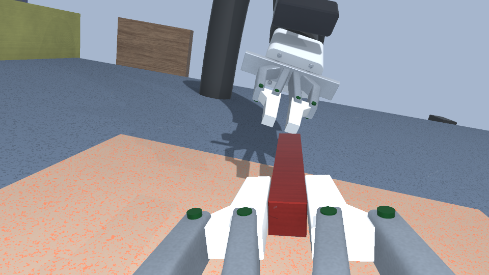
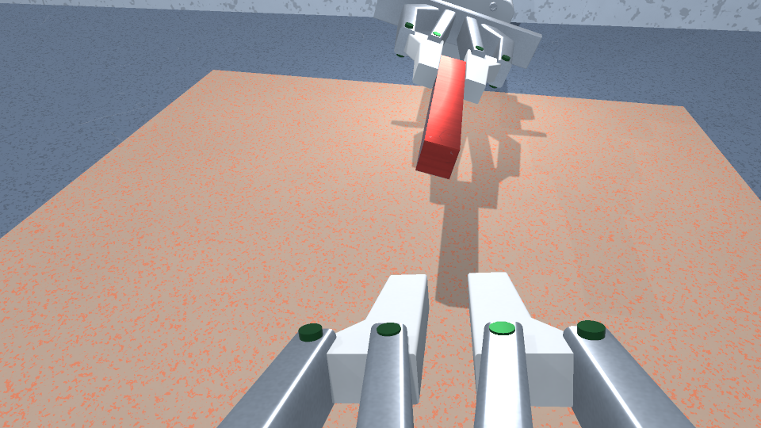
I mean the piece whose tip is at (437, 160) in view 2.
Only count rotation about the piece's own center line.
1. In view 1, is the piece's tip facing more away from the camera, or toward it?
Away
